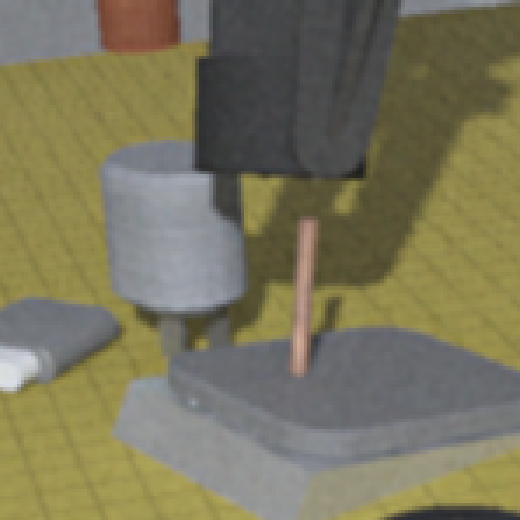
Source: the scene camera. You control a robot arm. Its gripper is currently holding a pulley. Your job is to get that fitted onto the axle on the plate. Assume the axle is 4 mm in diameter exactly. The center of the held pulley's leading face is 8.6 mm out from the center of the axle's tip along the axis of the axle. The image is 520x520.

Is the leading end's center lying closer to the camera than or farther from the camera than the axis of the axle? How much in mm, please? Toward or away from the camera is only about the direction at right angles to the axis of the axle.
Unclear from this view: somewhere between 9.0 mm closer and 5.0 mm farther. A closer look or another angle would help.

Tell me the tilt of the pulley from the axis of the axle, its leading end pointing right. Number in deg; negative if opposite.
1.1

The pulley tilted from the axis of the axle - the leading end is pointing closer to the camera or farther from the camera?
closer

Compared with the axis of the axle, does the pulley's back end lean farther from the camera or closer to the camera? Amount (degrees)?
11.9° farther

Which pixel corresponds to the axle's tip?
[308, 218]

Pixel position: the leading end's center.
[279, 177]

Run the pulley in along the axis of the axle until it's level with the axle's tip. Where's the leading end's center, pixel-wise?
[277, 219]

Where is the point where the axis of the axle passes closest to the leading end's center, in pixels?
[311, 176]

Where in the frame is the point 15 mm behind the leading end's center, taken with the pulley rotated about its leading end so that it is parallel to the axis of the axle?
[284, 99]

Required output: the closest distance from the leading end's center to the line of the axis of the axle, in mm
7.1
